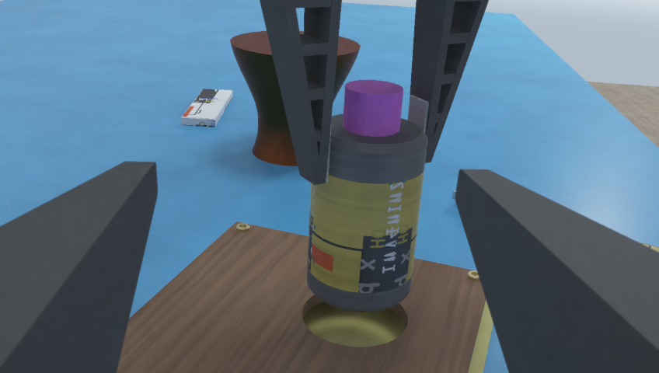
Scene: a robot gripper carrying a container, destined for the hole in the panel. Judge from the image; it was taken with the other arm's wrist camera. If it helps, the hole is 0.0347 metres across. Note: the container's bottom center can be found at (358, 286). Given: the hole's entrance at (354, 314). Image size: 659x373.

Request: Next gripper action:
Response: It's lined up and straight, so slide it straight in.
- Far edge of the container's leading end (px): (360, 264)
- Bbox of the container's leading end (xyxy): [312, 264, 403, 312]
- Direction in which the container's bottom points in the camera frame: [-0.05, 0.92, 0.39]
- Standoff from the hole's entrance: 11 mm
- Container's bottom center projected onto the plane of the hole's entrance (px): (355, 315)
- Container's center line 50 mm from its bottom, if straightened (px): (370, 139)
